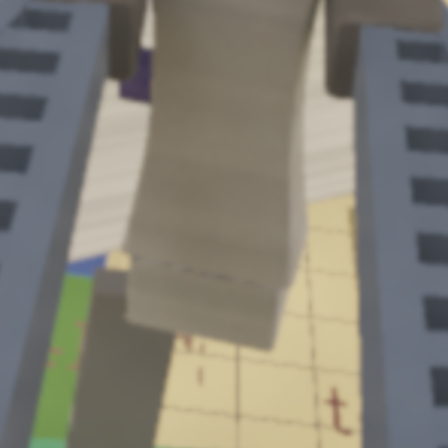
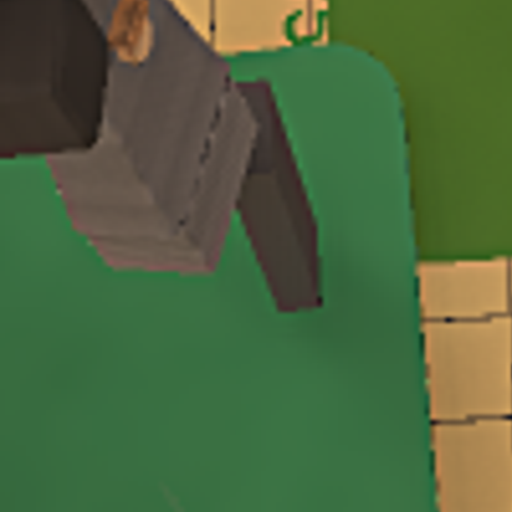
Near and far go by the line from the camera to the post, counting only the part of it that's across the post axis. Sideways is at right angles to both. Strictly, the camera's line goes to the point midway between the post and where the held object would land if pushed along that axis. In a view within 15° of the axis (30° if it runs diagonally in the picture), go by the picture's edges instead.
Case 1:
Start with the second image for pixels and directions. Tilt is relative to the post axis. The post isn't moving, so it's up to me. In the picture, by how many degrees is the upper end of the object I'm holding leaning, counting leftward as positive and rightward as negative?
5°
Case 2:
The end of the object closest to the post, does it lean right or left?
It leans right.
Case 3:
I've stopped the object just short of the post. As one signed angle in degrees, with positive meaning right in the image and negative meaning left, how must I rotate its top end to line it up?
5°
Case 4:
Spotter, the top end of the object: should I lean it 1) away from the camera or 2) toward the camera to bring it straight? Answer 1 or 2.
2
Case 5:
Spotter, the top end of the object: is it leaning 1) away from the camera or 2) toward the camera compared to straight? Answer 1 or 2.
1
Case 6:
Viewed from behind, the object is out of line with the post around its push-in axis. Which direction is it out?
Clockwise
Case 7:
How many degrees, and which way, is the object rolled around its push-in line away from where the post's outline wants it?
16° clockwise.
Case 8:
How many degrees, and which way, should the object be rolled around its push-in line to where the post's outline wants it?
16° counterclockwise.
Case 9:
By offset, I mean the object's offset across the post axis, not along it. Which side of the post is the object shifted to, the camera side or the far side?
The camera side, 4.6 mm.
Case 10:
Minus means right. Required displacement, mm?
-6.6 mm
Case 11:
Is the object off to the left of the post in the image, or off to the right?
It's off to the left.
